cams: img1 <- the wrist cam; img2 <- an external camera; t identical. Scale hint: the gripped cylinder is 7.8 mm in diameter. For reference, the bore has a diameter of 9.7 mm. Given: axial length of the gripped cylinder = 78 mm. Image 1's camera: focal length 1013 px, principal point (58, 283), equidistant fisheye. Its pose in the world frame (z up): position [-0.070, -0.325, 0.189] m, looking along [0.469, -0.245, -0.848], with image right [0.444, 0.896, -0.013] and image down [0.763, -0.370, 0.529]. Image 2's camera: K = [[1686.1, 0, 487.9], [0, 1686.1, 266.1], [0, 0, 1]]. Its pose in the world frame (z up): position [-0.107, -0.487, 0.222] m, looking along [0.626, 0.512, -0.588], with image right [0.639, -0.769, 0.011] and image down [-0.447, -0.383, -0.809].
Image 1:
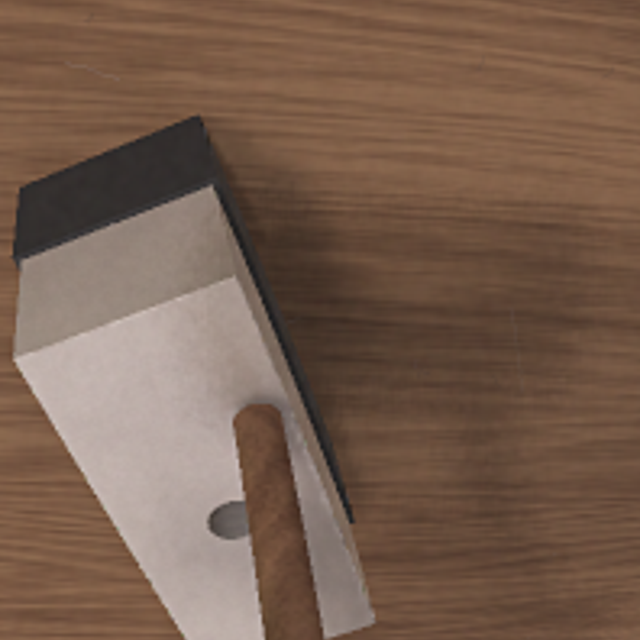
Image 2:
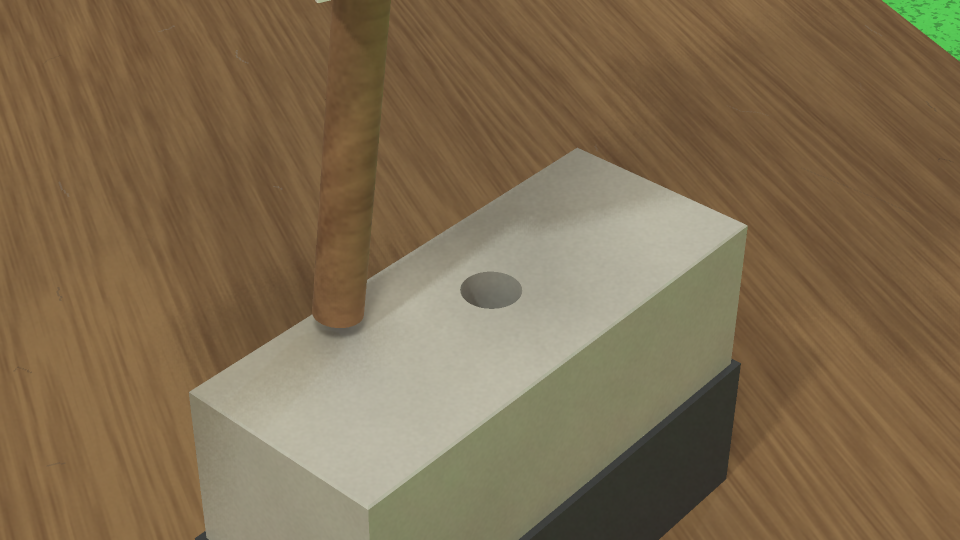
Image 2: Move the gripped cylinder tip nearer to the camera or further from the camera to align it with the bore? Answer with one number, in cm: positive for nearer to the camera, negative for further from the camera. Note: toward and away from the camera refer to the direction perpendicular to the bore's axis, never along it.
-0.9
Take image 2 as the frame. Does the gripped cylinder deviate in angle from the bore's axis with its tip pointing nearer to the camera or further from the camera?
nearer
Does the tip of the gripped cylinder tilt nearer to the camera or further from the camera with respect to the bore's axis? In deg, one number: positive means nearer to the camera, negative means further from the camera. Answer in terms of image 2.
+2
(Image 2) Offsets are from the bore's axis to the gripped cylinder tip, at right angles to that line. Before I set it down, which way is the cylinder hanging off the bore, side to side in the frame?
Left
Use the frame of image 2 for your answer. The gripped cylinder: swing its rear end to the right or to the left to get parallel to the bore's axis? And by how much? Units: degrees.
6° left
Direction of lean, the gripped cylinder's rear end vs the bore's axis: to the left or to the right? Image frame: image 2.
right
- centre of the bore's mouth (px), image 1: (235, 520)
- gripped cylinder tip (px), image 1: (257, 420)
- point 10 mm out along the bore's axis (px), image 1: (241, 562)
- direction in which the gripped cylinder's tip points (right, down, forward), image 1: [0.01, -0.62, 0.78]
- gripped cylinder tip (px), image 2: (338, 312)
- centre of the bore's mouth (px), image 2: (491, 289)
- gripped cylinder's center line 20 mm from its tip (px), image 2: (346, 198)
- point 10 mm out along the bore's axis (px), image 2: (492, 237)
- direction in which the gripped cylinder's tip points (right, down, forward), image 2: [-0.11, 0.83, 0.55]
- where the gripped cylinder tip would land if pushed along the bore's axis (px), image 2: (338, 327)
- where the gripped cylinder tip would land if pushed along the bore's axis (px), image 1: (255, 409)
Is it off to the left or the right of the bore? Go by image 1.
right
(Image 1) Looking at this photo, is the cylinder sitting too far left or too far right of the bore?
It's sitting too far right.
